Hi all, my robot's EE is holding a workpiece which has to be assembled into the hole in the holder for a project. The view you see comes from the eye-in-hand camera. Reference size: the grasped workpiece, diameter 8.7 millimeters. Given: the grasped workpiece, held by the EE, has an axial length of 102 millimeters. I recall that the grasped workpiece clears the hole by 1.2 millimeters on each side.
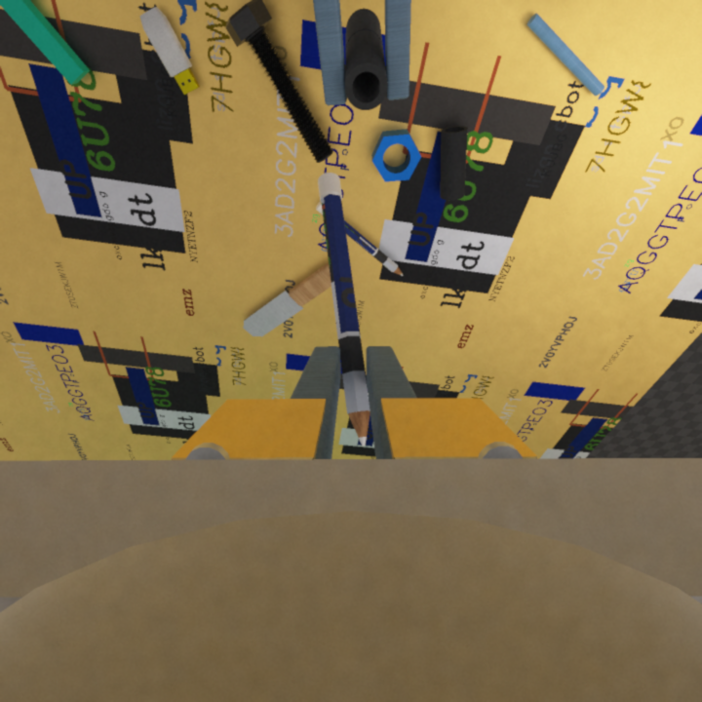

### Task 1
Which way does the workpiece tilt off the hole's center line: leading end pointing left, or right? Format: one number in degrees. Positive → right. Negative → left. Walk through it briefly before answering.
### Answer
Leading end at (328, 178)
50 mm back along its center line: (343, 296)
If it were straight, that would be at (323, 269)
The difference has a component of 19.0 px right
At about 2.96 px/mm, that's 19.0 / 2.96 = 6.4 mm
Its back end leans asin(6.4 / 50) = 7° that way, so its leading end points left
Answer: -7
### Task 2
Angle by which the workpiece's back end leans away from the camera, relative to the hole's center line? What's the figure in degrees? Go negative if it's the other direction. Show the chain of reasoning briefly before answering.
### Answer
Leading end at (328, 178)
50 mm back along its center line: (343, 296)
If it were straight, that would be at (323, 269)
The difference has a component of 33.2 px away from the camera
At about 2.09 px/mm, that's 33.2 / 2.09 = 15.9 mm
Its back end leans asin(15.9 / 50) = 19° that way, so its leading end points towards the camera
Answer: 19
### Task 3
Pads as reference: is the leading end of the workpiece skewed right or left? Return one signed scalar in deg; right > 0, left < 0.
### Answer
-7
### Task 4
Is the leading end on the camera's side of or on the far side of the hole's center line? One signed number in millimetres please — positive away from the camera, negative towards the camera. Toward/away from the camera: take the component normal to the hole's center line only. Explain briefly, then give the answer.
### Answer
Leading end at (328, 178), hole at (366, 87)
Gap along the axis ≈ 30.4 mm
Pushed straight in, it lands at (330, 137)
Its miss has a component of 50.5 px away from the camera
Scale that way ≈ 2.56 px/mm
Offset = 50.5 / 2.56 = 19.7 mm
Answer: 19.7
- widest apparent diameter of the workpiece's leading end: 17 px
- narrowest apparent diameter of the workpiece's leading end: 12 px
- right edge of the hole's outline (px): (380, 87)
